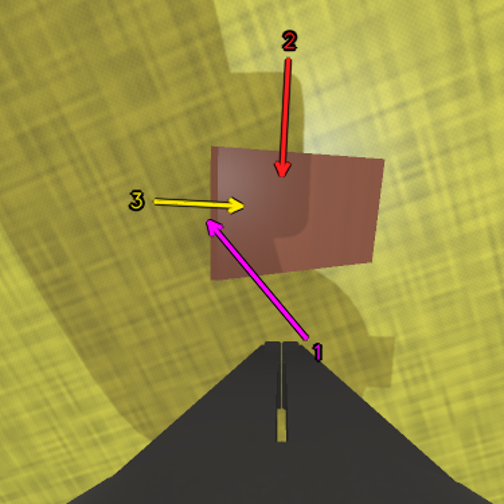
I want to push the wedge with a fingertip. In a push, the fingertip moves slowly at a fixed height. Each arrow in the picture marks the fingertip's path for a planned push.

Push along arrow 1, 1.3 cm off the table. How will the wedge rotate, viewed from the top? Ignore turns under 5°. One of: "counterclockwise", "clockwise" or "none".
clockwise
